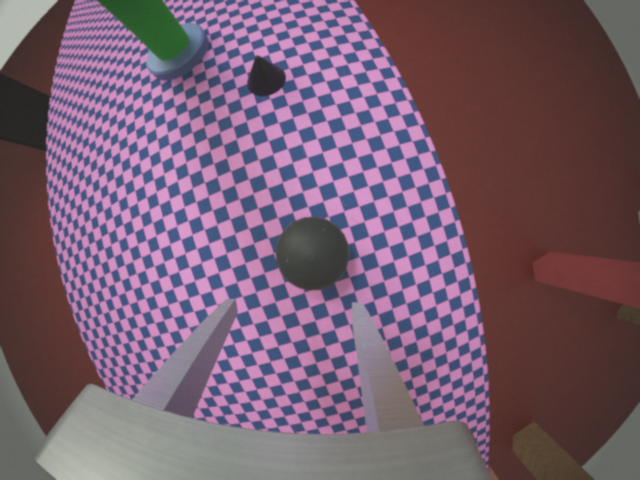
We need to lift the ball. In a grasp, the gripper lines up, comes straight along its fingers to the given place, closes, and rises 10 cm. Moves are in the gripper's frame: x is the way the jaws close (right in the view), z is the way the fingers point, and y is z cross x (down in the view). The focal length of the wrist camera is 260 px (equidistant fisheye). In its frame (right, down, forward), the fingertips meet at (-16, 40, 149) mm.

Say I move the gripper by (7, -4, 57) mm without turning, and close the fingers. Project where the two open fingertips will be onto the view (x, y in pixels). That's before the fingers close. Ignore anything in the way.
(265, 264) and (353, 265)

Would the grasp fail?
Yes.

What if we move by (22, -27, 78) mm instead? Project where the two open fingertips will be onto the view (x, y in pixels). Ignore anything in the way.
(287, 228) and (370, 229)

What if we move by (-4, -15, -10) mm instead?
(222, 291) and (347, 295)

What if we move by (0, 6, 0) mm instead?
(238, 313) and (351, 317)

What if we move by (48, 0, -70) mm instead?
(310, 407) and (479, 389)
